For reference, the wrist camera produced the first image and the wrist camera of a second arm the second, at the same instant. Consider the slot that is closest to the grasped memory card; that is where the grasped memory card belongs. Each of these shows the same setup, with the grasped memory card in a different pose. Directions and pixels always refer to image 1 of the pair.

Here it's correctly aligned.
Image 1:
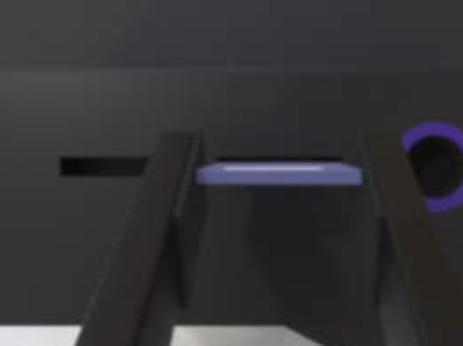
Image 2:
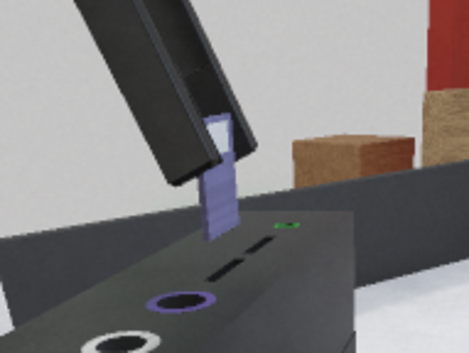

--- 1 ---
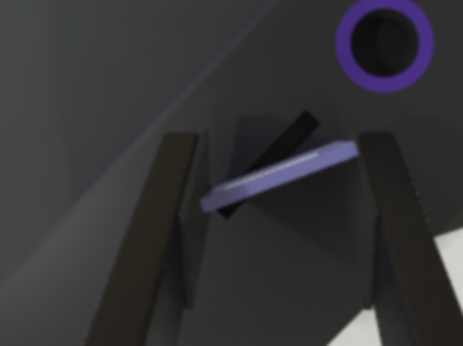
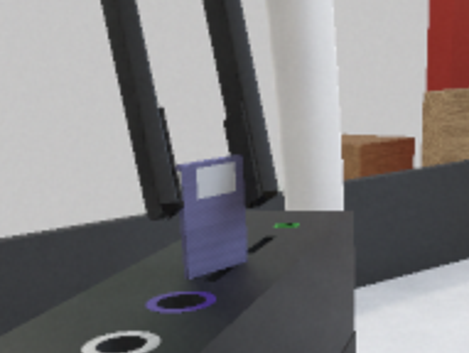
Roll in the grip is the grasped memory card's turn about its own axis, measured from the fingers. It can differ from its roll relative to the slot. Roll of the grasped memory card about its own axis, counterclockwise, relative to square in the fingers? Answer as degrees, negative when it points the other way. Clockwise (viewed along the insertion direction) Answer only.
21
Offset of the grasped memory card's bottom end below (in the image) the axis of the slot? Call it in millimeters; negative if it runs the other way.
1
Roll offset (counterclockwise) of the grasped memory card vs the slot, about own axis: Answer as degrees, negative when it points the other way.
-25
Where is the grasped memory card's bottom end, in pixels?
(278, 169)

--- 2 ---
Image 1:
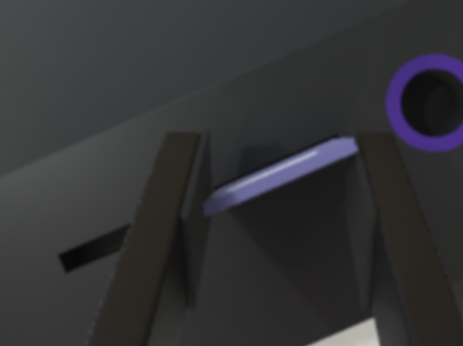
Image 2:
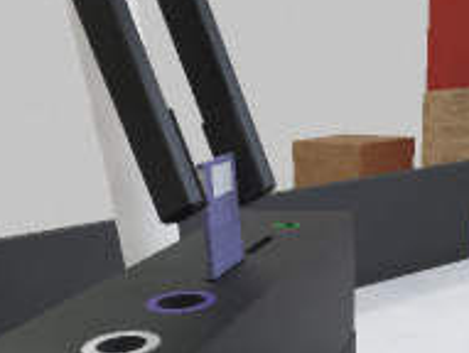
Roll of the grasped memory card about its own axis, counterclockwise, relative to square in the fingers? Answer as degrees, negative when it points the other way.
23
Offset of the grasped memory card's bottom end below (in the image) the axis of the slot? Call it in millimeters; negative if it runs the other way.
0
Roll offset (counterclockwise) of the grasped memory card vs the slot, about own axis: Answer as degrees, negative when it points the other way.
0
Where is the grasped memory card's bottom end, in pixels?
(278, 168)

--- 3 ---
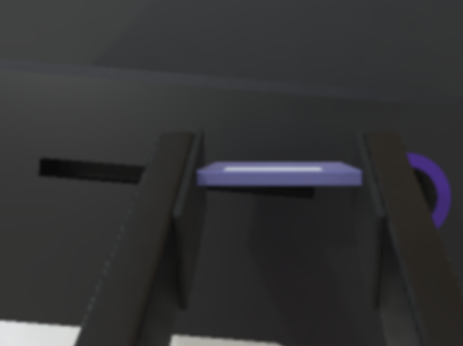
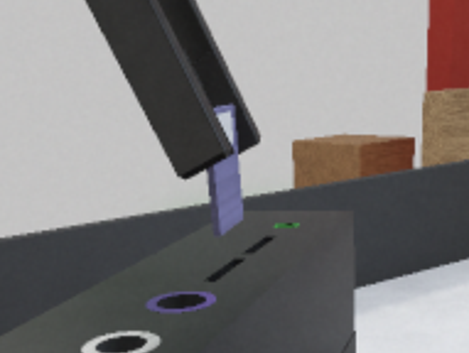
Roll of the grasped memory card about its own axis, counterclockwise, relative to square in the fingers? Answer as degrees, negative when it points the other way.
0
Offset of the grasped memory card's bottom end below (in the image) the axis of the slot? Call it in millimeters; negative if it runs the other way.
-4
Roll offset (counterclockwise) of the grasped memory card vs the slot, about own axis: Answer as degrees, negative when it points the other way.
5
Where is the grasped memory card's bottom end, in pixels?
(278, 168)
